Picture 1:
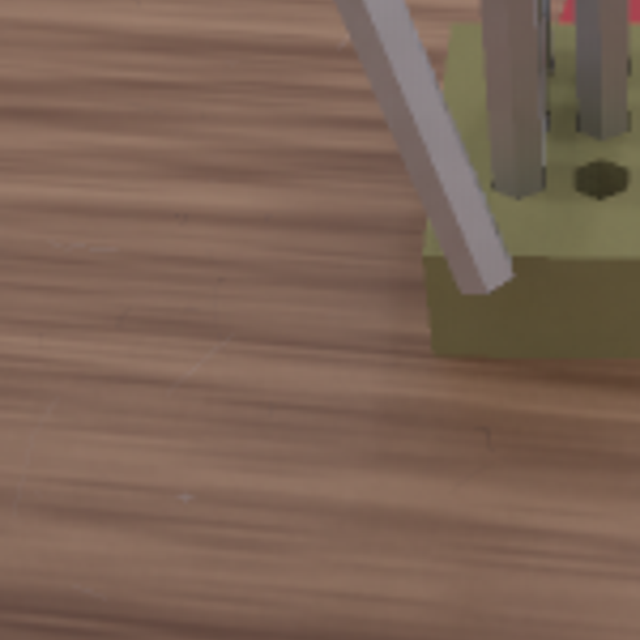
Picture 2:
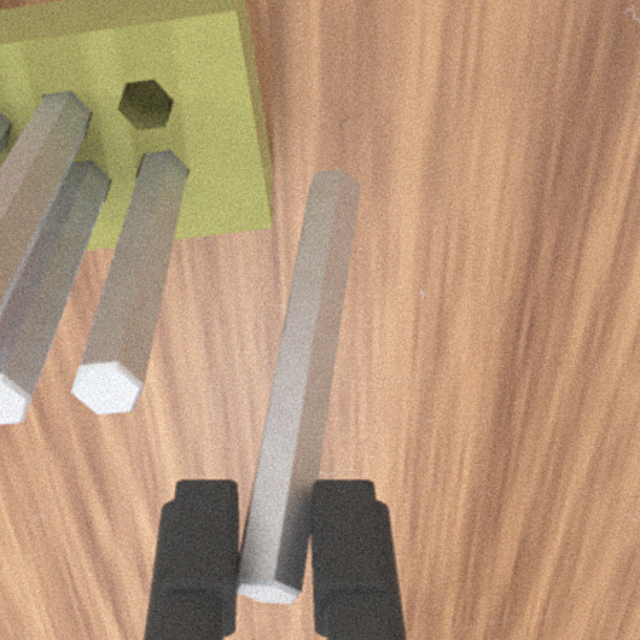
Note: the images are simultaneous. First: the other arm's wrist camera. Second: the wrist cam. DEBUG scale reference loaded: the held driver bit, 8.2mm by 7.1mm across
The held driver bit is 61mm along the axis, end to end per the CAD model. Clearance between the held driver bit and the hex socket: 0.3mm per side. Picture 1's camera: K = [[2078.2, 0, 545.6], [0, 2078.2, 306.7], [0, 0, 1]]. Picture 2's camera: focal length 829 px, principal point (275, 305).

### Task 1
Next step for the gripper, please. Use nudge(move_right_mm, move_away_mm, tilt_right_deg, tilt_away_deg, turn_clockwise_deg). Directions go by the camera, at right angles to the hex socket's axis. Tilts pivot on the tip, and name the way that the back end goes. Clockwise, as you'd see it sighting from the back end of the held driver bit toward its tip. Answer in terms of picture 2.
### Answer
nudge(-29.4, -6.6, 7, -21, 9)
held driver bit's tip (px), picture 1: (487, 280)
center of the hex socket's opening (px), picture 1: (601, 179)
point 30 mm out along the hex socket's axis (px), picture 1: (597, 5)
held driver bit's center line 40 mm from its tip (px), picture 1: (372, 7)
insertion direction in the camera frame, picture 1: [0.03, 0.71, 0.71]
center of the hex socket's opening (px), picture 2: (145, 105)
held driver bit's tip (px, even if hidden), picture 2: (335, 184)
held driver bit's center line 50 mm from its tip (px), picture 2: (282, 498)
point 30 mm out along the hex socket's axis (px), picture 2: (112, 202)
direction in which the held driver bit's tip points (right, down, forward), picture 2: [0.16, -0.81, 0.56]
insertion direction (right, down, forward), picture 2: [0.01, -0.59, 0.81]
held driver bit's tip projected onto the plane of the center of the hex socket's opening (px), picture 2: (333, 165)
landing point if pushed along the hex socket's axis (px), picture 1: (490, 315)
